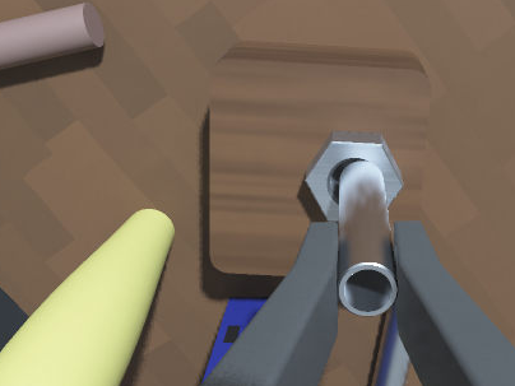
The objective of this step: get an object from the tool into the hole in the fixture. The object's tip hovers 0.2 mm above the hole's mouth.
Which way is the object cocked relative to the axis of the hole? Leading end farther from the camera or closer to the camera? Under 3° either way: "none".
none
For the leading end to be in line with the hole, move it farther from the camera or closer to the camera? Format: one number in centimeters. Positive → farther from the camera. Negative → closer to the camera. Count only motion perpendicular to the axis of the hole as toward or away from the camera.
+0.07
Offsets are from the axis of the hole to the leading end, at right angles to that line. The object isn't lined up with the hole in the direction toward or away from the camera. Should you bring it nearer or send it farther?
Farther
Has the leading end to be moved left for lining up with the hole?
Yes
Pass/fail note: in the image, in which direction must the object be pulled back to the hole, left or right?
Left
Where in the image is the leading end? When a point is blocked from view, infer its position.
[361, 181]
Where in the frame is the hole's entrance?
[354, 184]
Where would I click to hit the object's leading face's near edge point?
[361, 160]
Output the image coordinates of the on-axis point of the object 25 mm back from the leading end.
[363, 223]
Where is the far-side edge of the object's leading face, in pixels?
[361, 202]
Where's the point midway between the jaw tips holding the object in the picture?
[365, 256]
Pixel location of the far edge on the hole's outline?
[354, 206]
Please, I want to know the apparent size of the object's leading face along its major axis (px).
44
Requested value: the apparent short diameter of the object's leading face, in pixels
41
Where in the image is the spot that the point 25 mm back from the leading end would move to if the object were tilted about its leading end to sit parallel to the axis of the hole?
[362, 222]
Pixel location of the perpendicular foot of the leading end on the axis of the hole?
[354, 184]
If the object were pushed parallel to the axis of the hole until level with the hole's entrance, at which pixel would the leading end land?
[361, 181]
